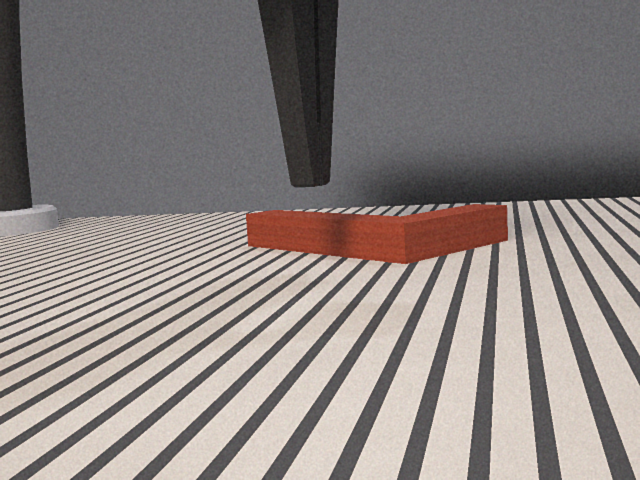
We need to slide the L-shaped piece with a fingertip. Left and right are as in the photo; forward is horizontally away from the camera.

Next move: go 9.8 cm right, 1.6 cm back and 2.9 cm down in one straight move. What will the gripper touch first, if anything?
Nothing
